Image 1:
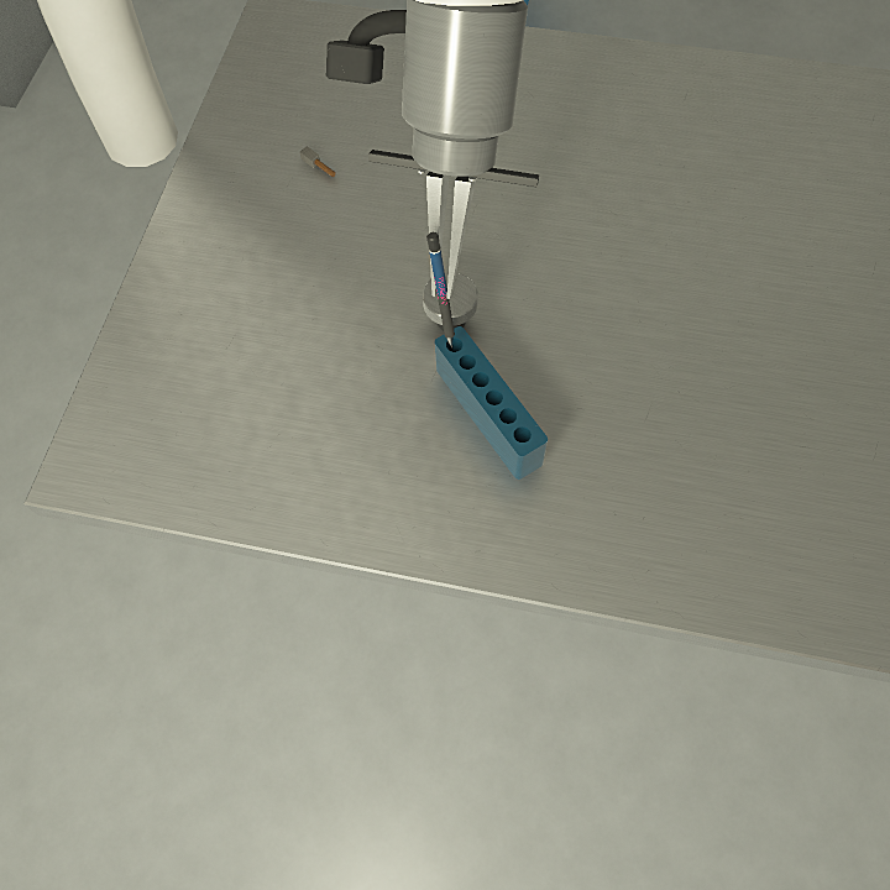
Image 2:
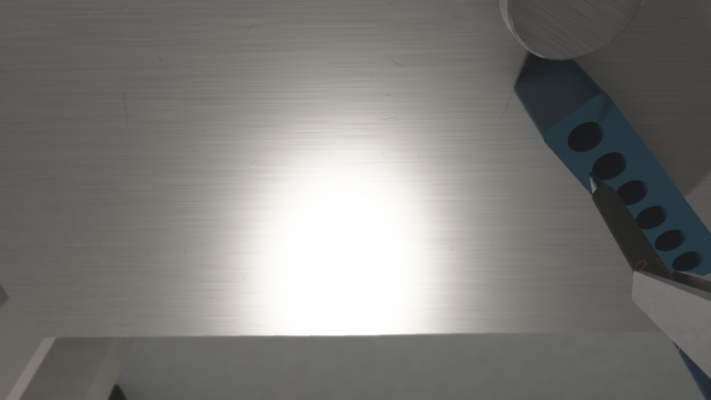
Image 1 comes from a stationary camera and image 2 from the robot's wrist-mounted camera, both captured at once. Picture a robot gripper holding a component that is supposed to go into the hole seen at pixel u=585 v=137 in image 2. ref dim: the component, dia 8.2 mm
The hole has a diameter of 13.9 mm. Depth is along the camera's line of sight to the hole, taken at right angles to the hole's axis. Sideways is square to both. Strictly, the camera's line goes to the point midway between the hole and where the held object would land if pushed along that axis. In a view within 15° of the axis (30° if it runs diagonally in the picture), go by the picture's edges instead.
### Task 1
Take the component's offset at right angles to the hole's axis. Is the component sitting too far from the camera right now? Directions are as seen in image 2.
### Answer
Yes
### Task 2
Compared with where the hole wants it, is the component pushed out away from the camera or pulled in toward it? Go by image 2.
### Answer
Pushed out
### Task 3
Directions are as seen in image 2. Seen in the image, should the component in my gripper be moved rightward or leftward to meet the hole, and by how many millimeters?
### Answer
Rightward, 6.1 mm
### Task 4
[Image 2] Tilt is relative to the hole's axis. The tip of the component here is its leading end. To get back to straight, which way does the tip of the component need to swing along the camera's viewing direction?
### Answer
Toward the camera
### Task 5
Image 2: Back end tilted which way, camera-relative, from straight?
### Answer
Toward the camera.
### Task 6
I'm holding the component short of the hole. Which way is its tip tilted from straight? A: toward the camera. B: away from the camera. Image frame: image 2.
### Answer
B
